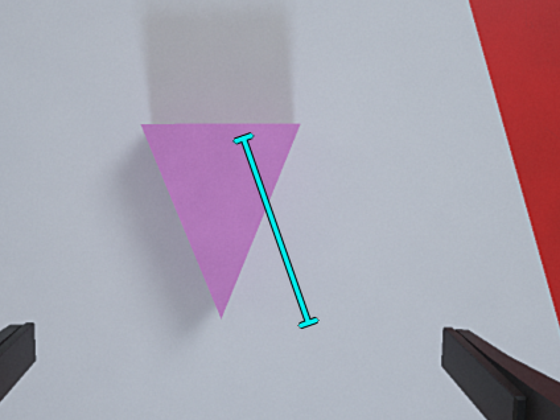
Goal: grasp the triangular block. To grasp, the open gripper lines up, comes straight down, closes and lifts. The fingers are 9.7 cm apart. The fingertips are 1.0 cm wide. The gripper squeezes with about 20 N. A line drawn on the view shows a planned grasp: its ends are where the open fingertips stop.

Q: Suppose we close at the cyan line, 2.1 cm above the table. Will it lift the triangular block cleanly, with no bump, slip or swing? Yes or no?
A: No
